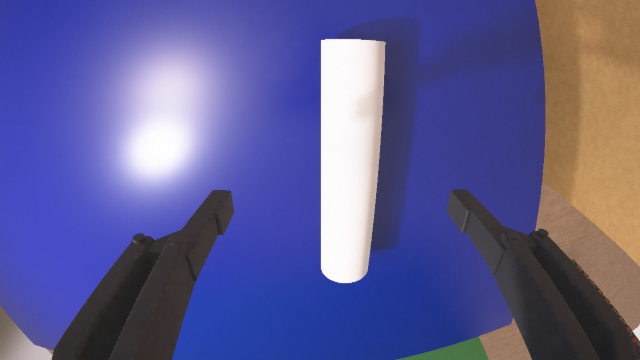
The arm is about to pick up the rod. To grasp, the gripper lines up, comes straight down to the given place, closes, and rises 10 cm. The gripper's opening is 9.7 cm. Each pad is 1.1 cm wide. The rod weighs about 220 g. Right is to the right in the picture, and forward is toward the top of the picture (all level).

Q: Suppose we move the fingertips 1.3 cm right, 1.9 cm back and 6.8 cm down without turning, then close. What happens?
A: It slips out of the fingers as they lift.

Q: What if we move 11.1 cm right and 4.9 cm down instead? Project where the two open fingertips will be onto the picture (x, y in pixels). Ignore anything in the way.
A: [437, 161] and [549, 164]

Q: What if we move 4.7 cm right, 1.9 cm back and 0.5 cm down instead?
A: [338, 231] and [510, 223]

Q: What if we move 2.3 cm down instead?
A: [244, 179] and [431, 179]

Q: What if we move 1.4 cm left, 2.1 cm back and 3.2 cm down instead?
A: [229, 205] and [398, 205]

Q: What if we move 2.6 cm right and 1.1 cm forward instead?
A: [290, 179] and [499, 179]

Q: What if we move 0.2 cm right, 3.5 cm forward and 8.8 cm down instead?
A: [265, 93] and [407, 94]

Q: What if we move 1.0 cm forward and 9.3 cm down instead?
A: [266, 126] and [400, 126]

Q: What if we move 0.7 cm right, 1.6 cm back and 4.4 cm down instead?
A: [266, 189] and [426, 188]
